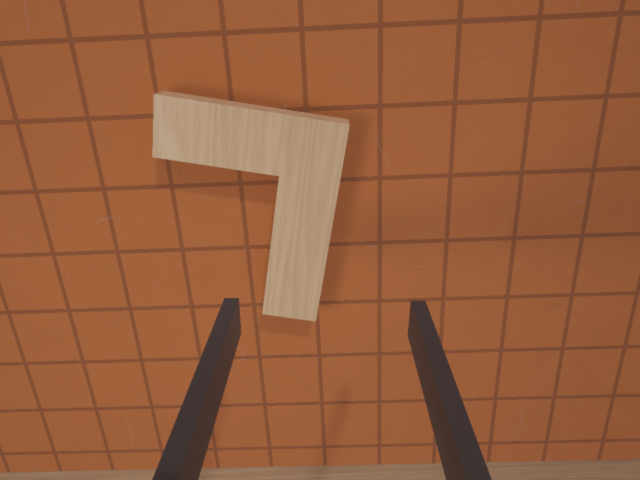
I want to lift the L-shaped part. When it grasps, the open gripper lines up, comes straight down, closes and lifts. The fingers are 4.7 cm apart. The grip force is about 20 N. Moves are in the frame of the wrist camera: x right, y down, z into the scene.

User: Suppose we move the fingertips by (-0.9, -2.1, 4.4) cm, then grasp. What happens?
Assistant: It's held firmly, and lifts cleanly.

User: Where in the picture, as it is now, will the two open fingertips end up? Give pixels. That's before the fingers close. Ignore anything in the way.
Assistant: (235, 240) and (361, 241)

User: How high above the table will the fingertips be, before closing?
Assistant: 0.2 cm
